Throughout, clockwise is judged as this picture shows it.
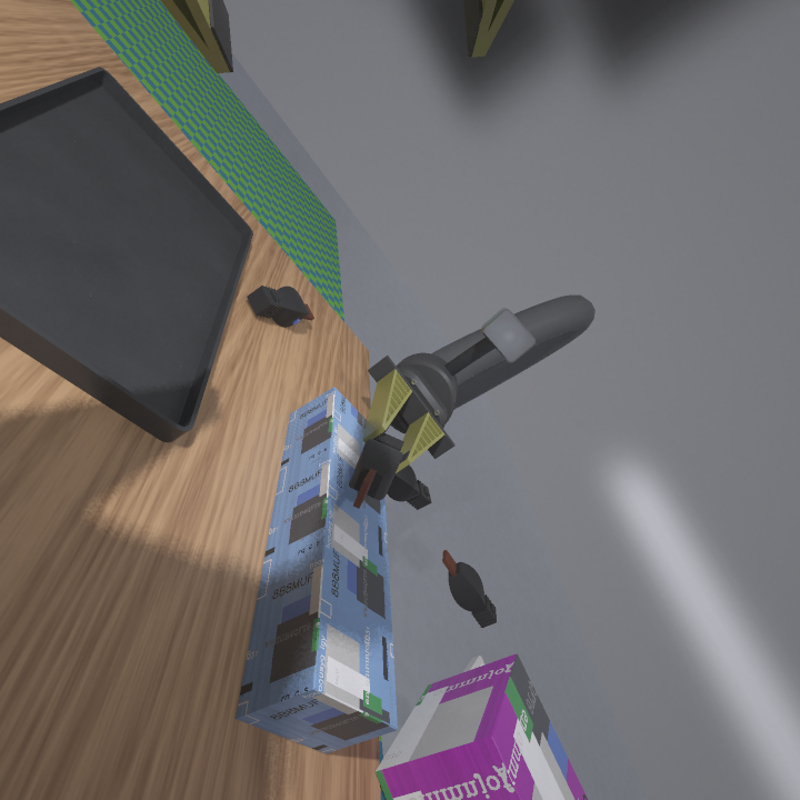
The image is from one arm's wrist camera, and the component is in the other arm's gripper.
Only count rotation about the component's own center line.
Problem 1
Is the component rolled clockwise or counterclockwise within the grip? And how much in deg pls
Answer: 30° counterclockwise
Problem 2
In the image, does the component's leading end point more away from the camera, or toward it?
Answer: toward
